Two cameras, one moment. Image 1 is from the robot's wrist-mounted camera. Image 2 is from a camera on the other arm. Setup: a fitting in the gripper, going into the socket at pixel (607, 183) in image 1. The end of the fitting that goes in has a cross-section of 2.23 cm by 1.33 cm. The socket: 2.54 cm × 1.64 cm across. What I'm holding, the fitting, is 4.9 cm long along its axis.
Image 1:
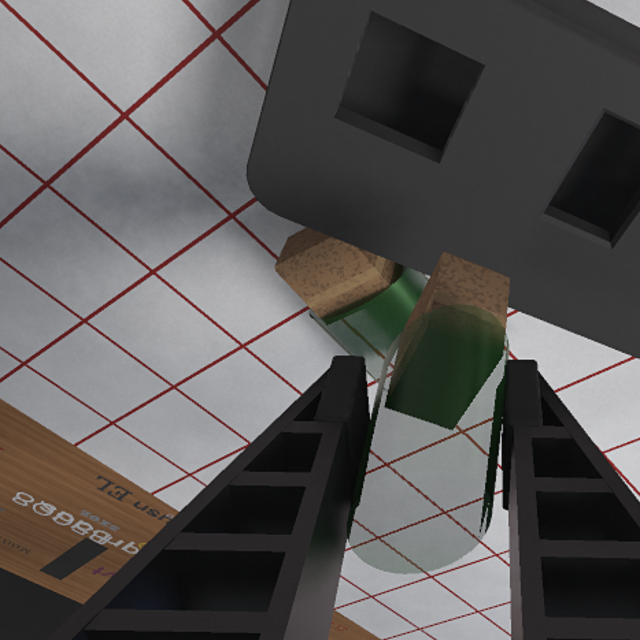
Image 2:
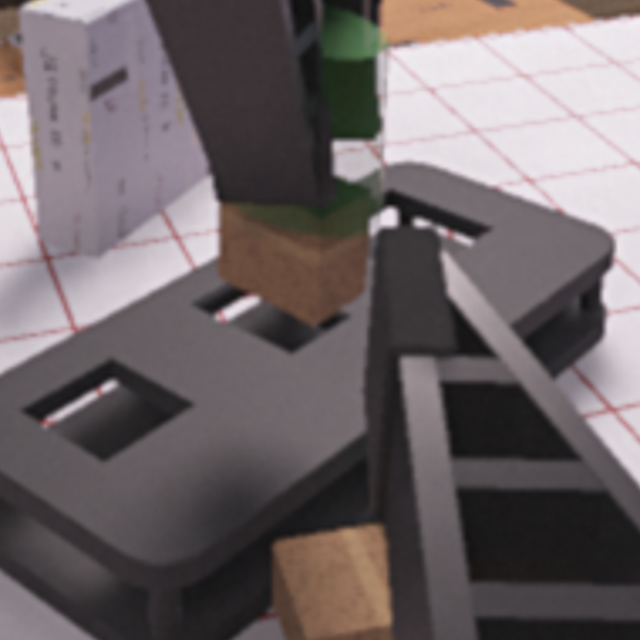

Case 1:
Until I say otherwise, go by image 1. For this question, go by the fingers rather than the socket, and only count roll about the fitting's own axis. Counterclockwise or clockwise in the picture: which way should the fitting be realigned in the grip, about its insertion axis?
counterclockwise
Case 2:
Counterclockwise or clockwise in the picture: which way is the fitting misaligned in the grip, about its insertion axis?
clockwise
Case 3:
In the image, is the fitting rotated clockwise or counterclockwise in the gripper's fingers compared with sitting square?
clockwise
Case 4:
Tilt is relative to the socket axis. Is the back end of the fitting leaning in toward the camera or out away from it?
away
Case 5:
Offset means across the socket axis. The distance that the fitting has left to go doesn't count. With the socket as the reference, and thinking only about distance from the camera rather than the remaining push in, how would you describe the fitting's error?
Further from the camera than the target
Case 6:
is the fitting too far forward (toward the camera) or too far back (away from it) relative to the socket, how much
too far back, 12.0 mm
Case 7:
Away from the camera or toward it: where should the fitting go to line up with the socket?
Toward it
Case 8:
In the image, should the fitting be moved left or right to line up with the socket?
Right
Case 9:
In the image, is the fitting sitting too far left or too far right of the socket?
Left
